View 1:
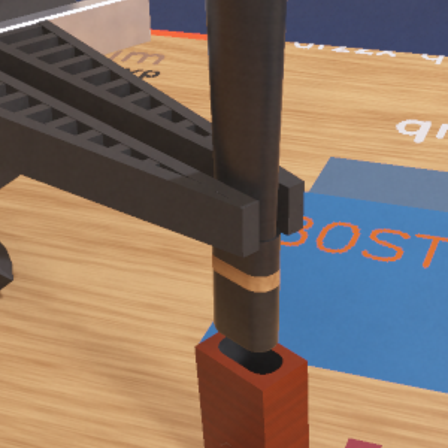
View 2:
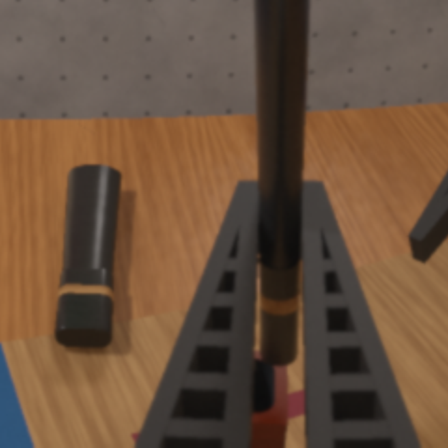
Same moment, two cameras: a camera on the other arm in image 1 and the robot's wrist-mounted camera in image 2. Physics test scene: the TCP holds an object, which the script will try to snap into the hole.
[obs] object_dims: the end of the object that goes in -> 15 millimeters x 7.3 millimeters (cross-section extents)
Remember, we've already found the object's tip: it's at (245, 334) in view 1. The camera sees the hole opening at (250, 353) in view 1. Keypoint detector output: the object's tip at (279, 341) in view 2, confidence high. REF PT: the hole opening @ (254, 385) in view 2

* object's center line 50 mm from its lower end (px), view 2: (281, 124)
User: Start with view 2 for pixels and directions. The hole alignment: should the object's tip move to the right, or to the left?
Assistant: left
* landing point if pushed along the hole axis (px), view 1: (248, 370)
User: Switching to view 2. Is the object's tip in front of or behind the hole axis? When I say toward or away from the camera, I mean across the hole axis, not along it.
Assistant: behind
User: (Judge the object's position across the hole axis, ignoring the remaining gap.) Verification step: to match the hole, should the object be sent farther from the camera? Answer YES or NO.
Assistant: NO
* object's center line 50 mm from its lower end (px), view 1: (245, 96)
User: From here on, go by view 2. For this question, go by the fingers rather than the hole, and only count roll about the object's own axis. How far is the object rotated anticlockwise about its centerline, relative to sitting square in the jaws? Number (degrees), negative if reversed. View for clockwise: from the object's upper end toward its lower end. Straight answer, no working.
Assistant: 0.0
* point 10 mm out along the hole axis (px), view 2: (258, 350)
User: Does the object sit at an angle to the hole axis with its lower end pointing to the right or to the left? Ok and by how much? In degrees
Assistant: right, 3.9°
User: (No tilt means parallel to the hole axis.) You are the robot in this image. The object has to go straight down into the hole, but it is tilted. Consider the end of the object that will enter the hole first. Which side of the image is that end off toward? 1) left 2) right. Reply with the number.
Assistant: 2
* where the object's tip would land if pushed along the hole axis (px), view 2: (275, 373)
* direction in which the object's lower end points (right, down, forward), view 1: [0.01, 0.84, 0.54]
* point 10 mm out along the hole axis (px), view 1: (248, 315)
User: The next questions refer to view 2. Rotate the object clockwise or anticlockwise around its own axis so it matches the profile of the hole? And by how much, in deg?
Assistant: 0.0°
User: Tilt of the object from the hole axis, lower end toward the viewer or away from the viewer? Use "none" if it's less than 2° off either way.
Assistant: none
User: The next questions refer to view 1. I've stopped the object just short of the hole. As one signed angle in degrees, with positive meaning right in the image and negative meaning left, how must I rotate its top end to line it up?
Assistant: -2.6°
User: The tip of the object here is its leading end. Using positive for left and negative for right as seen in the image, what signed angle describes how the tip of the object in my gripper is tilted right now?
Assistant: 2.6°
